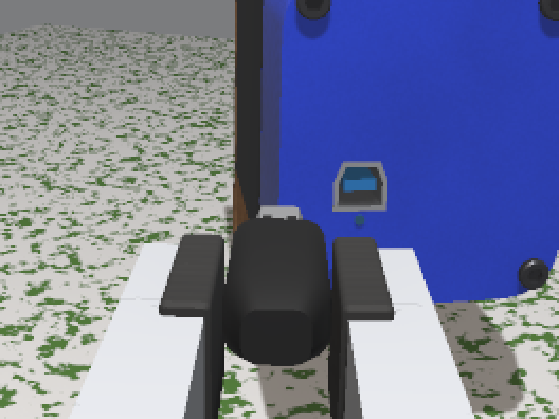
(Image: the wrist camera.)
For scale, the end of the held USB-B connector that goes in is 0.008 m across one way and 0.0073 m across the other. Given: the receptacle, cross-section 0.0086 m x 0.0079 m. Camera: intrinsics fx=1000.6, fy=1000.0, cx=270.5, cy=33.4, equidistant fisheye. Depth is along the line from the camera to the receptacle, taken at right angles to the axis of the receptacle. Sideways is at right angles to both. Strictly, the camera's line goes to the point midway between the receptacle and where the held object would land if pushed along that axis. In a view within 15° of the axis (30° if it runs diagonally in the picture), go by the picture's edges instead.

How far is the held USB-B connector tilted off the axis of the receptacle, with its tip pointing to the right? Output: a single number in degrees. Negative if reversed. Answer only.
+5
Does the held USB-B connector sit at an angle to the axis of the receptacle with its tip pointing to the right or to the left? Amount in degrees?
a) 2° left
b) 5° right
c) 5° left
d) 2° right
b
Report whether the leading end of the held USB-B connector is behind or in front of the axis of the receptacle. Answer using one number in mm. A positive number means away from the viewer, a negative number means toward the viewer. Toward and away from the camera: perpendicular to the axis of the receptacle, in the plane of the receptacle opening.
-15
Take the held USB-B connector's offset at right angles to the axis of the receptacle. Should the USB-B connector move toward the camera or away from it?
away
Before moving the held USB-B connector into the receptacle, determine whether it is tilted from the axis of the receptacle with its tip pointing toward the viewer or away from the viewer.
Away
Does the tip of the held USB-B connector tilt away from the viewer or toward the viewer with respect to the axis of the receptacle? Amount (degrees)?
5° away
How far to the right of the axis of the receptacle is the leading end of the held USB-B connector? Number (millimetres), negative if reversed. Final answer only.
-16
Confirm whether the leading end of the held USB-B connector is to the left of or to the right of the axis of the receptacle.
Left
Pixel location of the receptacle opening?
[360, 186]
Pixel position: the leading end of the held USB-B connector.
[279, 229]
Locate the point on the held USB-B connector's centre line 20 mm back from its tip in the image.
[278, 275]
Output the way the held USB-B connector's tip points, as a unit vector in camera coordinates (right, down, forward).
[0.02, -0.12, 0.99]
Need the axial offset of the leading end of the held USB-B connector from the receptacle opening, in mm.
39
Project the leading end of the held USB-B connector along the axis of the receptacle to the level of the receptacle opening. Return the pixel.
[254, 157]
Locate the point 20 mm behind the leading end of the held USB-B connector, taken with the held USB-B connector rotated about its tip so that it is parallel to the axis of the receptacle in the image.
[297, 280]
